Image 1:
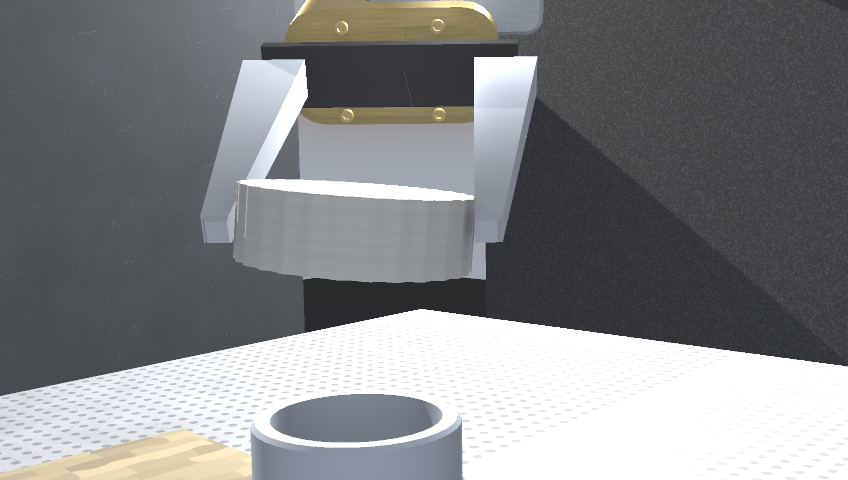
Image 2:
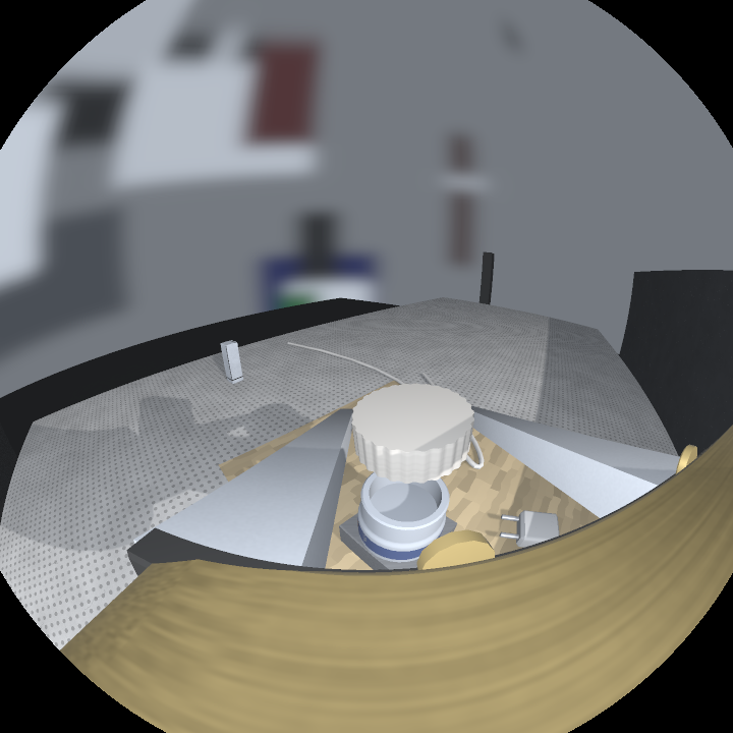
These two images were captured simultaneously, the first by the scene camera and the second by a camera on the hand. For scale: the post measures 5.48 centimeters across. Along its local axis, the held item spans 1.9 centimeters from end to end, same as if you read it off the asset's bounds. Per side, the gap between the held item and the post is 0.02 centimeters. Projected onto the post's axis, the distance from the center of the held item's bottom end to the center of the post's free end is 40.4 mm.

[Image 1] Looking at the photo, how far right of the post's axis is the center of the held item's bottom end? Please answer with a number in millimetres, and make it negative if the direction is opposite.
0.1
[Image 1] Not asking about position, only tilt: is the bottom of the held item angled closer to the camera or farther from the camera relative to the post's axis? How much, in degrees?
farther, 1°
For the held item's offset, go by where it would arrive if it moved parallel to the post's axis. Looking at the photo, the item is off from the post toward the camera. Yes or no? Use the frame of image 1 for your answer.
Yes
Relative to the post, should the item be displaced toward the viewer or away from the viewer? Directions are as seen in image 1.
Away from the viewer
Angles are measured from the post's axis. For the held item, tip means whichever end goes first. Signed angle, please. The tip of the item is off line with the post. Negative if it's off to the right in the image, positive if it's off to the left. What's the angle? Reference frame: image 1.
5°
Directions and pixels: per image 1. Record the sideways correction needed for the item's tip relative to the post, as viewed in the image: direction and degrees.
Right, 5°
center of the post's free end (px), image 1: [356, 416]
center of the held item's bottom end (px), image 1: [353, 262]
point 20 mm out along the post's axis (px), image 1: [354, 340]
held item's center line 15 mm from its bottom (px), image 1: [356, 204]
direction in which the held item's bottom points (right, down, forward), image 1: [-0.07, 0.99, 0.11]
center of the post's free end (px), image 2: [405, 492]
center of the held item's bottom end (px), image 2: [412, 441]
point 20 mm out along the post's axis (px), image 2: [409, 470]
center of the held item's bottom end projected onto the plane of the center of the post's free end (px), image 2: [405, 490]
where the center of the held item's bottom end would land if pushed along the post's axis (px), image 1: [357, 417]
